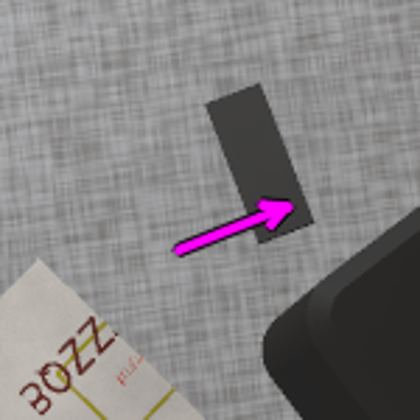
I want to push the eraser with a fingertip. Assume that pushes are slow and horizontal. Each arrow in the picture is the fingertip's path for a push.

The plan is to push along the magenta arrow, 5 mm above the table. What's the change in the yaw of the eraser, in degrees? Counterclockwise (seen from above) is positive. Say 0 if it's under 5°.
33
